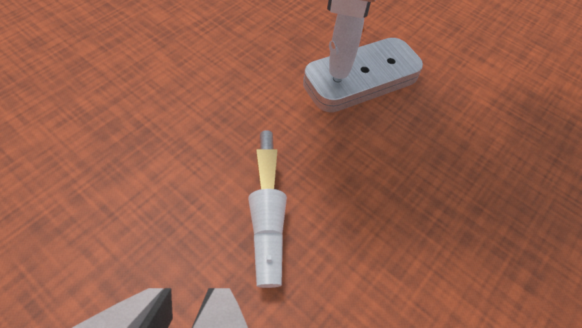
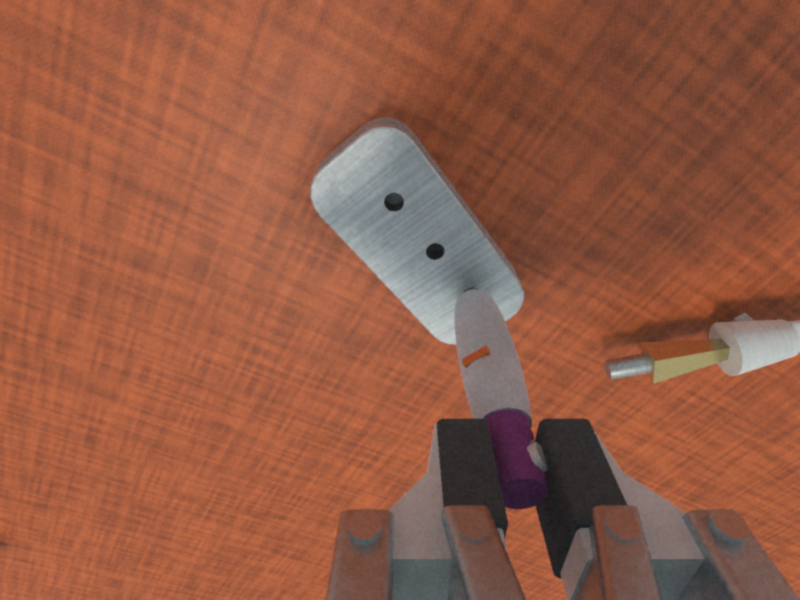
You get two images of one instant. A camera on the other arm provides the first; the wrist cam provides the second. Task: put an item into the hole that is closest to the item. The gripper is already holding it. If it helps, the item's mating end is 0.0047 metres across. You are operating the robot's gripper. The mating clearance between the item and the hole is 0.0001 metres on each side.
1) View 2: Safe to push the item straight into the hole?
Yes. It's lined up and straight, so push it straight in.
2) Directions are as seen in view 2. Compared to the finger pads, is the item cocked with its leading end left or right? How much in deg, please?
0 degrees
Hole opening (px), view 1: (337,78)
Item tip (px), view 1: (337,78)
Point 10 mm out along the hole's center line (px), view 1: (340,64)
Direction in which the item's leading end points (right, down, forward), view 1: [-0.06, 0.55, 0.84]
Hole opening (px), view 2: (471,295)
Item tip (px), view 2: (471,294)
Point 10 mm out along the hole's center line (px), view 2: (476,315)
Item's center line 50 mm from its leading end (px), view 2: (508,441)
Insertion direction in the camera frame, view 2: [0.00, -0.55, 0.83]
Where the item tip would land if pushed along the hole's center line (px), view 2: (471,294)
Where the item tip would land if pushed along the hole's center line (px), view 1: (337,79)
